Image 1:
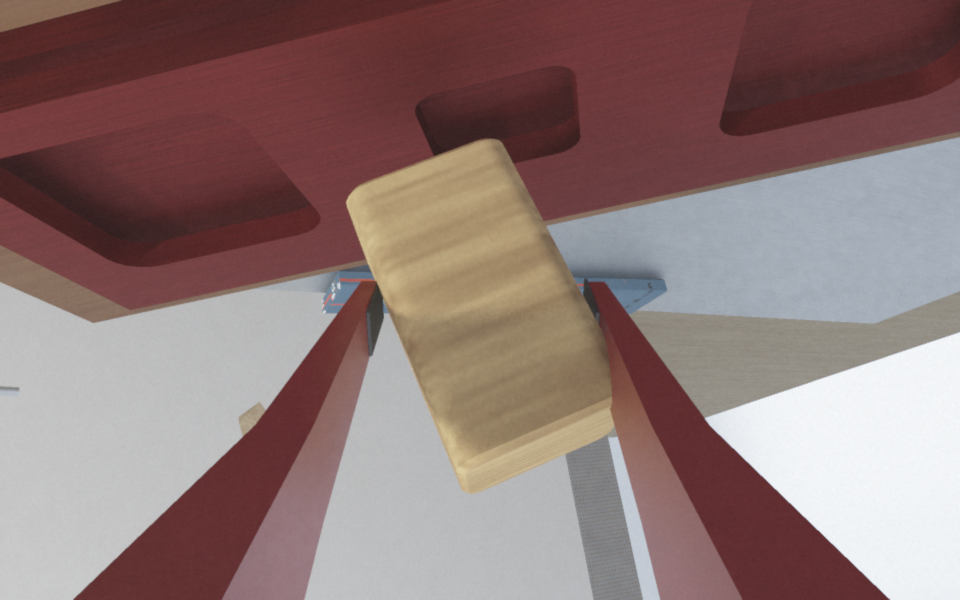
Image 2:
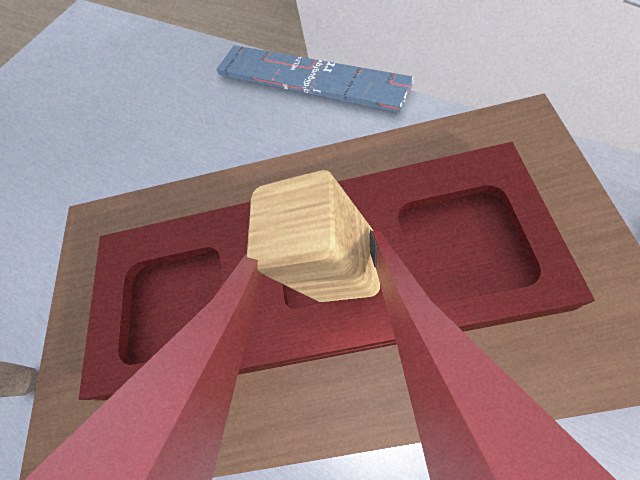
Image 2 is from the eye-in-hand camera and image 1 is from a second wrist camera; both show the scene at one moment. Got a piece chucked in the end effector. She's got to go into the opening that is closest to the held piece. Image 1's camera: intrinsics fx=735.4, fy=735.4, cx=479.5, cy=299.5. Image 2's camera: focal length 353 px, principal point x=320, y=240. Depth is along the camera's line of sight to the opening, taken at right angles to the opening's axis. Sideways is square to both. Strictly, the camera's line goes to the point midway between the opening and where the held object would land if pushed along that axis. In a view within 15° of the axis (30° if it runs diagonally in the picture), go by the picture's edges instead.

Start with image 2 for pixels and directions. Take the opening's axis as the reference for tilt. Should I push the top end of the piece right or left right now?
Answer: Right
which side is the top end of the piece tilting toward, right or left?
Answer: left
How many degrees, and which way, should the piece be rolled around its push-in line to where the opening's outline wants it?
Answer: 9° counterclockwise.
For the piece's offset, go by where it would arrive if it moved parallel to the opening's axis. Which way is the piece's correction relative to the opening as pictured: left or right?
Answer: Left
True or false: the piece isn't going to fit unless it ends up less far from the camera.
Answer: False
